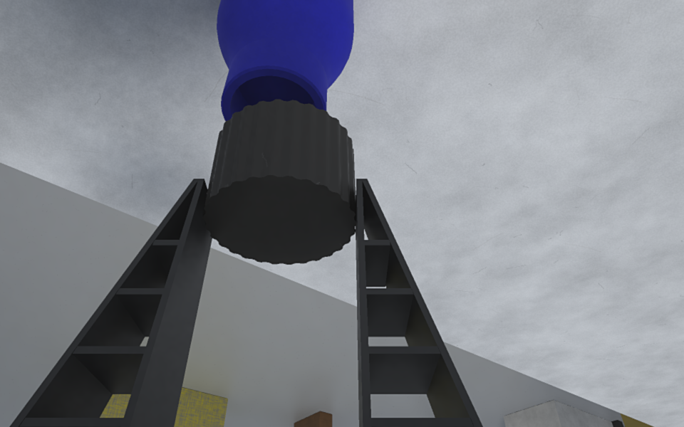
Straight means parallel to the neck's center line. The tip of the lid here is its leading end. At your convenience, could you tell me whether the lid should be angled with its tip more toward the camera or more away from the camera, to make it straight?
Away
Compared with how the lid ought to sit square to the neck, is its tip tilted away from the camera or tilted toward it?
Toward it
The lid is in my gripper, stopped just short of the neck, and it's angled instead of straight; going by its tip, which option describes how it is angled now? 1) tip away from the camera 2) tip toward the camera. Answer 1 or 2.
2
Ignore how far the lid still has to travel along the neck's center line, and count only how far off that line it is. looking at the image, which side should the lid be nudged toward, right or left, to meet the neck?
left
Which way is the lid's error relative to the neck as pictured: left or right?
Right
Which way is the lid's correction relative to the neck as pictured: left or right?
Left
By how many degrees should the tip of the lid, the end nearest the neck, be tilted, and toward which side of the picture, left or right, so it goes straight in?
1.8° to the right
